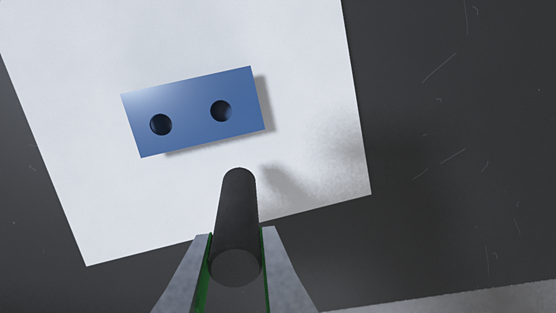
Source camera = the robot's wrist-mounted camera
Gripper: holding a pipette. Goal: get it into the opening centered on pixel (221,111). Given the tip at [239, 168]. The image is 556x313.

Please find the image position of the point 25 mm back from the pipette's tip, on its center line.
[238, 190]
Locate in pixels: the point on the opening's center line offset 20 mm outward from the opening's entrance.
[216, 112]
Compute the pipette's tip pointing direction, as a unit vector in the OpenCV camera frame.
[-0.11, -0.34, 0.93]
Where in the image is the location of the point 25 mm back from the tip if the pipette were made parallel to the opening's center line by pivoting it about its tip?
[238, 181]
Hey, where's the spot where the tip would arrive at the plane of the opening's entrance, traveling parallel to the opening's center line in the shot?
[240, 165]
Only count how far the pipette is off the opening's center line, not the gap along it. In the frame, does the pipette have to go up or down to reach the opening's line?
It has to go up in the frame.
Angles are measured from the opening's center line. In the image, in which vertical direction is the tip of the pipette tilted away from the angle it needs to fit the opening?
Up
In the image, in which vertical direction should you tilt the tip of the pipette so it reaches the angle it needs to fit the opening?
Down
